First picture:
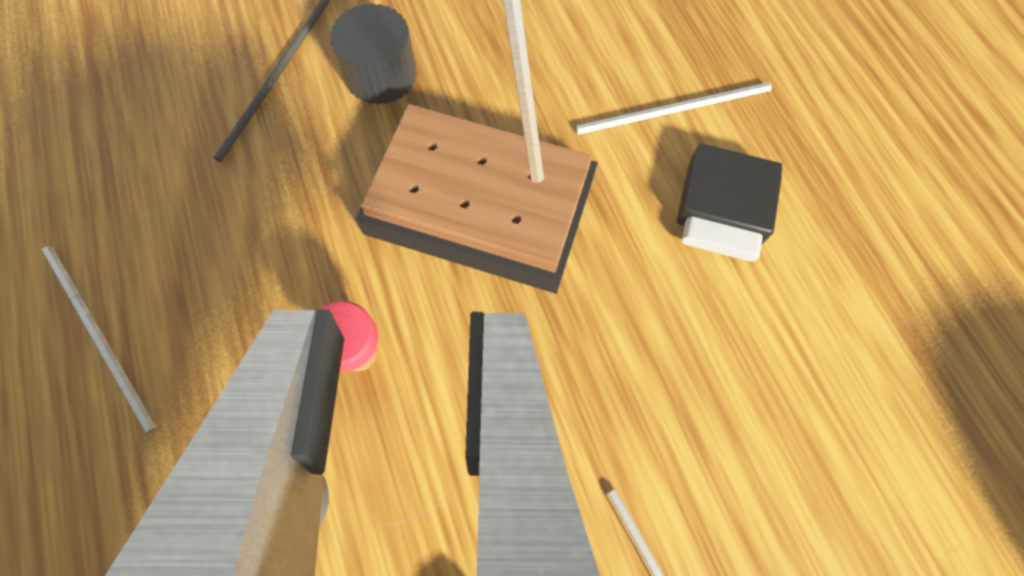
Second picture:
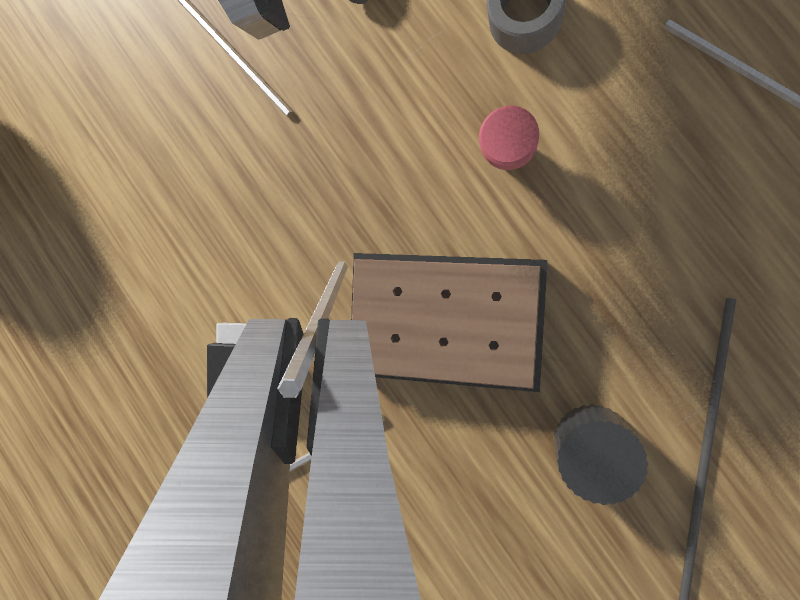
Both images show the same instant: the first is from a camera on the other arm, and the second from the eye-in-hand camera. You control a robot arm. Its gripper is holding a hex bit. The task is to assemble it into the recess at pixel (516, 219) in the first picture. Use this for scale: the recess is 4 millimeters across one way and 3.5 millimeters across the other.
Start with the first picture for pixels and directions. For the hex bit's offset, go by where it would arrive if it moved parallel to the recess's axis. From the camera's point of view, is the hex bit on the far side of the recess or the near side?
The near side

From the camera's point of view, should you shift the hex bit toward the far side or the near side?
The far side

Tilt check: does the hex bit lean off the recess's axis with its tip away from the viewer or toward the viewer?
toward

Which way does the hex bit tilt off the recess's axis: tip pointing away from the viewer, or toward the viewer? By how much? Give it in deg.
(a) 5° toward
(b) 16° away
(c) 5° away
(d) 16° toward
d

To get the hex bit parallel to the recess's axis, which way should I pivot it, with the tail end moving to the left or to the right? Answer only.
right

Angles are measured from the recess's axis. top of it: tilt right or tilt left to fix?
right
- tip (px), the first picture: x=537, y=178
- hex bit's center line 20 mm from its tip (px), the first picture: x=528, y=116
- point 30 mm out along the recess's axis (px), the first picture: x=518, y=171
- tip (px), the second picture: x=341, y=266
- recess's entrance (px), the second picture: x=397, y=291
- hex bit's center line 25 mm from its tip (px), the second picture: x=332, y=288
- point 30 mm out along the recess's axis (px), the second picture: x=376, y=294
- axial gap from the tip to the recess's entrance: 43.2 mm
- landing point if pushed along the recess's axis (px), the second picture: x=379, y=268
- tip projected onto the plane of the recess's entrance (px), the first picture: x=529, y=246
